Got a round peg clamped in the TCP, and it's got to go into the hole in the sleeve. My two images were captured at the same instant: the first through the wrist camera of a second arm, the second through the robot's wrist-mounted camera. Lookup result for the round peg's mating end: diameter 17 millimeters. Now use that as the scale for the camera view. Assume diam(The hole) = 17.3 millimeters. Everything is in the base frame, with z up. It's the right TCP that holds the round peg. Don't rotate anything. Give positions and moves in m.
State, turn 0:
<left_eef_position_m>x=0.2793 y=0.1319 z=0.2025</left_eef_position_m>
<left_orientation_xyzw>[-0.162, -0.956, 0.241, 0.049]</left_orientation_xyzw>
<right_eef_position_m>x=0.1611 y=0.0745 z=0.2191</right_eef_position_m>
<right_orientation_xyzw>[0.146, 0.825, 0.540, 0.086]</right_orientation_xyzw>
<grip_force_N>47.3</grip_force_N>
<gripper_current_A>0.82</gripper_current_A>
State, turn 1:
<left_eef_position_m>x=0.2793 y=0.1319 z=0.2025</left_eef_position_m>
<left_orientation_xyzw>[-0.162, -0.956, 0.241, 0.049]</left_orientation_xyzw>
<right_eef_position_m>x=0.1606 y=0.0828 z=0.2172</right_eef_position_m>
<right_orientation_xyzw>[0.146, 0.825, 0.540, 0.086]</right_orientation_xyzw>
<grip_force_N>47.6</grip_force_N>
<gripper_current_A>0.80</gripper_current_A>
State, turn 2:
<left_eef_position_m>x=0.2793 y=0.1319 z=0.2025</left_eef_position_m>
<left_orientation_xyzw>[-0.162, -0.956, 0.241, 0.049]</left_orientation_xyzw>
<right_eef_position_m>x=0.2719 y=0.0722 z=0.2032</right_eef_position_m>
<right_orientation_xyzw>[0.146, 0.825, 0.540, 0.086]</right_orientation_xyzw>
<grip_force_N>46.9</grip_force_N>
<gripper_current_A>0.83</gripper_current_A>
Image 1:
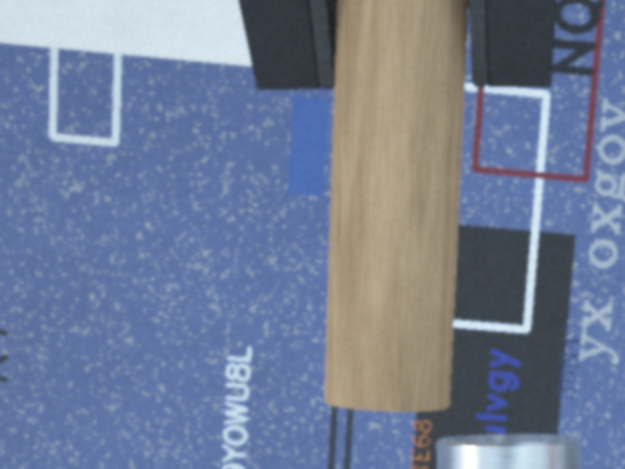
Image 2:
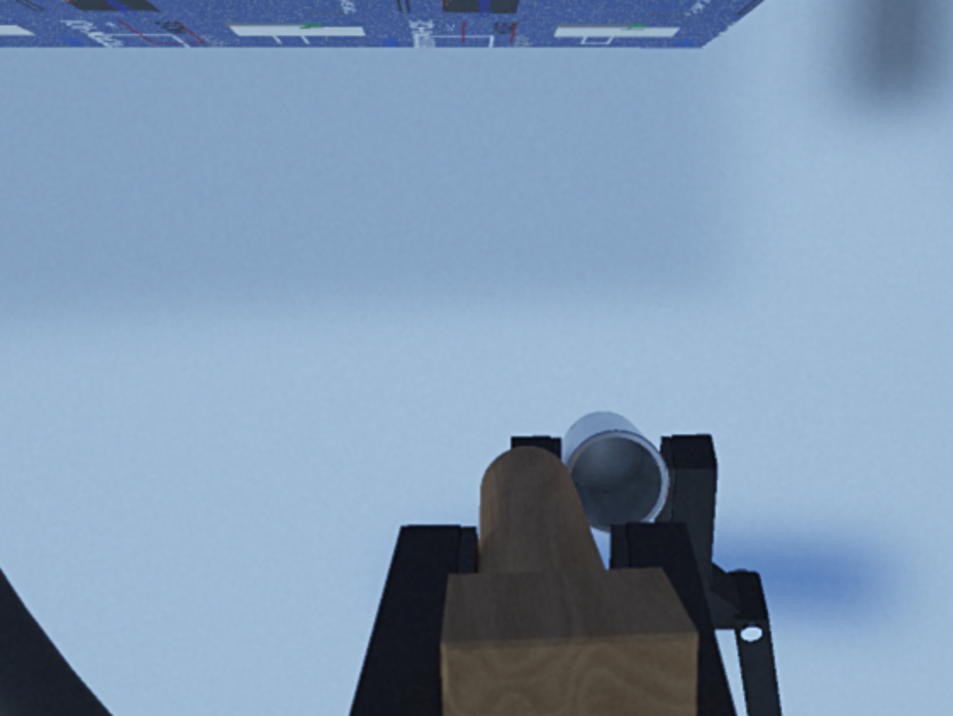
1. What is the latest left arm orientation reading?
[-0.162, -0.956, 0.241, 0.049]
